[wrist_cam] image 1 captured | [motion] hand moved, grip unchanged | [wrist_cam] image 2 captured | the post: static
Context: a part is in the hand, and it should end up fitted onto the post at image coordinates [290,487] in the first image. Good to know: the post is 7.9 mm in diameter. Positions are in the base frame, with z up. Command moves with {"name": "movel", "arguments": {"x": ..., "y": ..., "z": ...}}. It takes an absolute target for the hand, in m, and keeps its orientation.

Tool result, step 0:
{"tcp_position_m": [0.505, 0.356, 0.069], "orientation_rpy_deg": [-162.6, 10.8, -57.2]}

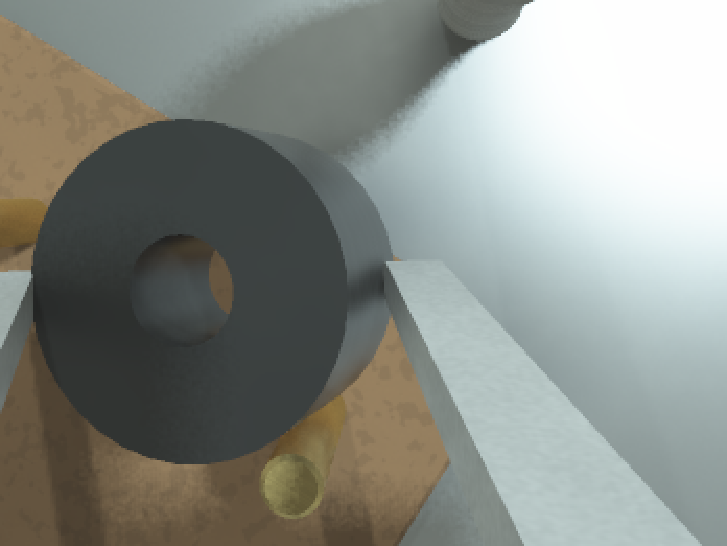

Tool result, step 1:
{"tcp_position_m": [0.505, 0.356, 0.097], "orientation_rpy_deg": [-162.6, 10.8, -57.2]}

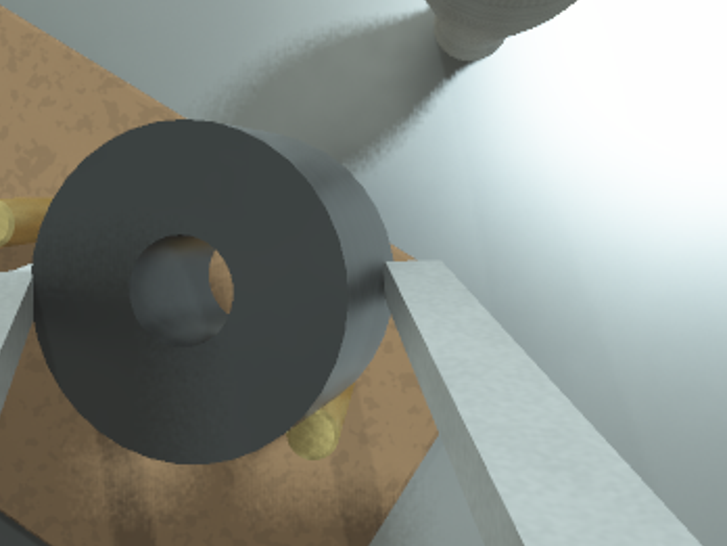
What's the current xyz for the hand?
[0.505, 0.356, 0.097]
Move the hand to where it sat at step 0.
{"name": "movel", "arguments": {"x": 0.505, "y": 0.356, "z": 0.069}}
